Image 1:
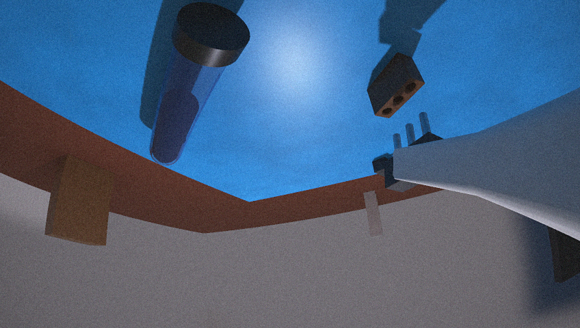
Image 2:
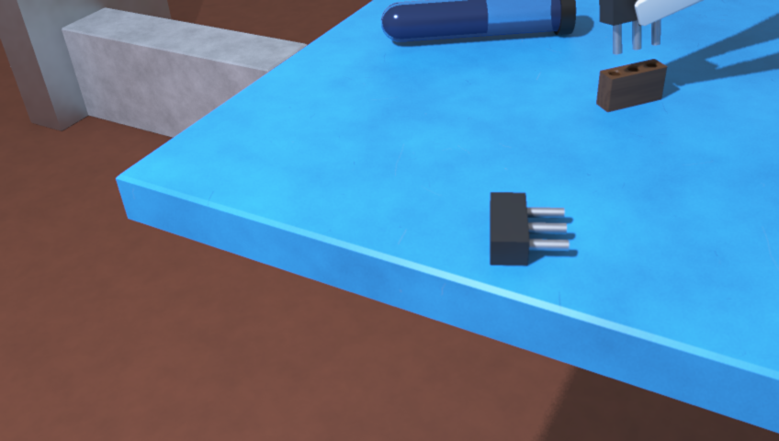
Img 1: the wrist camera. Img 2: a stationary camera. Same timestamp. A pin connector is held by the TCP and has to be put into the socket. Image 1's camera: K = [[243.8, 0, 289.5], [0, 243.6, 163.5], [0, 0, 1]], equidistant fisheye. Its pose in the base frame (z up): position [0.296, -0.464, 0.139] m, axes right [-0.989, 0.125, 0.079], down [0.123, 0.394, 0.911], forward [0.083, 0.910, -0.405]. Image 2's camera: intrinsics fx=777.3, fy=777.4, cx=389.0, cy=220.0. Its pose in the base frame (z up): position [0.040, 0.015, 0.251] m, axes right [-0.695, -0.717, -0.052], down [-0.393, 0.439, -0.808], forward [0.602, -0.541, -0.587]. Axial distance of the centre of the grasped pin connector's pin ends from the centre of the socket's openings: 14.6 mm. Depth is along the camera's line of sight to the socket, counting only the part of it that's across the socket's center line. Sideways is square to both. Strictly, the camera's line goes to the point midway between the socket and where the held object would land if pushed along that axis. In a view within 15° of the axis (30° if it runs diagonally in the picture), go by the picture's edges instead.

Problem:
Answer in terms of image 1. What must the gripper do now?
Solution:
Swing the pin connector's back end 8 deg right and 8 deg farther from the camera, pivoting on its leading end. Shift the pin connector 6 mm closer to the camera. Then push it straight in.
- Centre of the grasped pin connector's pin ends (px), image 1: [409, 125]
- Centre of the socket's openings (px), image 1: [398, 99]
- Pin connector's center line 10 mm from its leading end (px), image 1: [411, 140]
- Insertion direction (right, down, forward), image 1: [-0.08, -0.91, 0.41]
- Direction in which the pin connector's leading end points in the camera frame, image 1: [0.12, -0.89, 0.44]
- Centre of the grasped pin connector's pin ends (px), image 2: [636, 48]
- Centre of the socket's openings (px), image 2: [633, 68]
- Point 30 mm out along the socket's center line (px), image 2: [641, 17]
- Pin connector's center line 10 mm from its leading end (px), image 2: [636, 30]
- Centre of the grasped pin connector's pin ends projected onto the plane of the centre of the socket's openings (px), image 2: [633, 73]
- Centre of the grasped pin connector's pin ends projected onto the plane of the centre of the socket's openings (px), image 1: [401, 105]
